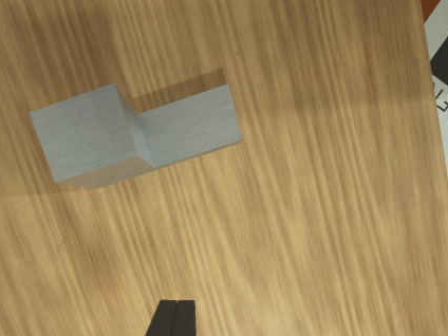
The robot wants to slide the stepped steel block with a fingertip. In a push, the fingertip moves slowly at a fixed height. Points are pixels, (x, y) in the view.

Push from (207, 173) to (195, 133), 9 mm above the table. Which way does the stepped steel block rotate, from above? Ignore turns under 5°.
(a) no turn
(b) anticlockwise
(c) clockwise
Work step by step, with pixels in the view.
In the view, it goes mostly up.
The center of mass is at (123, 142). Projected to the push's height, it's at (130, 148).
The push's line passes right of the center of mass.
Pushing up, right of the center of mass, turns it counterclockwise.
Answer: b
